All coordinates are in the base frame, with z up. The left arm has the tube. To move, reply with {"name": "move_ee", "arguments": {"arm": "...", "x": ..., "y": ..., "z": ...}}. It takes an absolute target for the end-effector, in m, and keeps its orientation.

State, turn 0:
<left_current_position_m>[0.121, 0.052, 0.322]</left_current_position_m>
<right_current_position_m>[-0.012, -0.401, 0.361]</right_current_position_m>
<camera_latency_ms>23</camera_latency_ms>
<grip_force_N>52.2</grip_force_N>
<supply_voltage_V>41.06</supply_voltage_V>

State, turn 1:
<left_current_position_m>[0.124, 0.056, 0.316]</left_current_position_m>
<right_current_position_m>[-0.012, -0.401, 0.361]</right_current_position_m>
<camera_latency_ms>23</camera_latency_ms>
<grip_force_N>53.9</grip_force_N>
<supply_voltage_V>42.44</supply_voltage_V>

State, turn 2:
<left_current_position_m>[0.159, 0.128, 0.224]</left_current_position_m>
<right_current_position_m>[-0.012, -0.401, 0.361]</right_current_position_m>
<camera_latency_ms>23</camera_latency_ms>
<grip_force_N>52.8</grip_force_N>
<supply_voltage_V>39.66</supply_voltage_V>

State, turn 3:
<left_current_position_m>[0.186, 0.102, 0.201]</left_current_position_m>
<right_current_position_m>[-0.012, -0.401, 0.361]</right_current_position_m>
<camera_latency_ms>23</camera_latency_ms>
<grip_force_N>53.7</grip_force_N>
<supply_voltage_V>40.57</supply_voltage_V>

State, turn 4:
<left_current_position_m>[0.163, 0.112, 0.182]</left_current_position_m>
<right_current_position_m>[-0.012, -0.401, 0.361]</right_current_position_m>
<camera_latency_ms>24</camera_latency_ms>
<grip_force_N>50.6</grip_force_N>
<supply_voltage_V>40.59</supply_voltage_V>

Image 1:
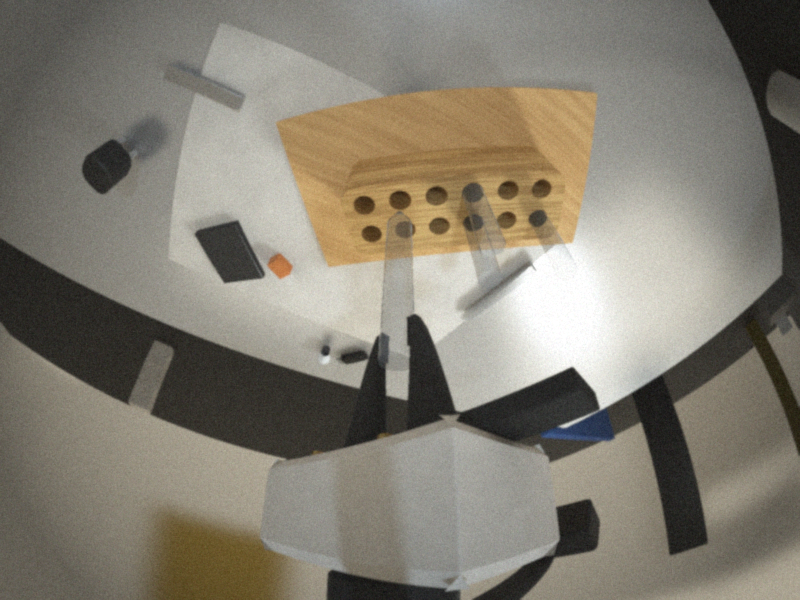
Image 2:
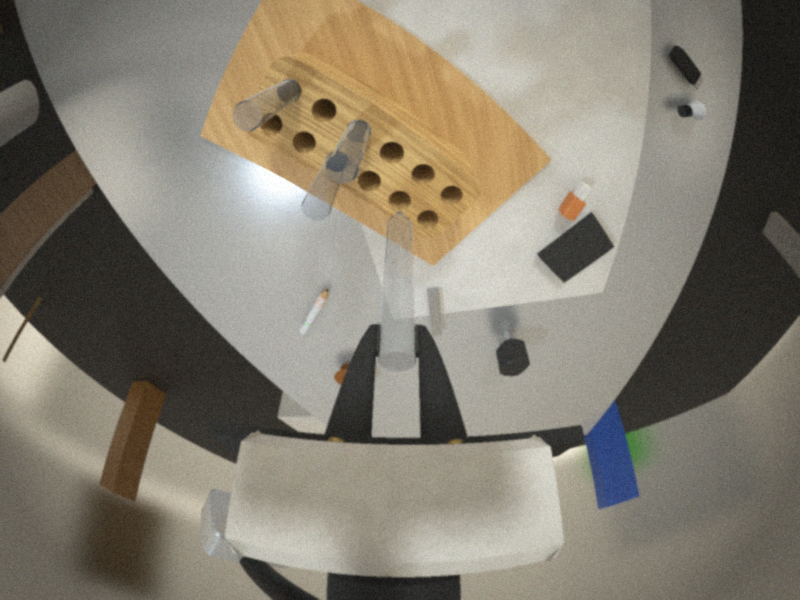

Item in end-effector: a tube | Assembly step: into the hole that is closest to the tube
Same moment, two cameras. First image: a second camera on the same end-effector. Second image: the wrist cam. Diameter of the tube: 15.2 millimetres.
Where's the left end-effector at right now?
[0.163, 0.112, 0.182]
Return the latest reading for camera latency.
24 ms
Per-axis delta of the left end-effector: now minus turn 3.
[-0.023, 0.010, -0.019]
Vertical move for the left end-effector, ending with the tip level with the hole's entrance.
{"name": "move_ee", "arguments": {"arm": "left", "x": 0.163, "y": 0.112, "z": 0.165}}
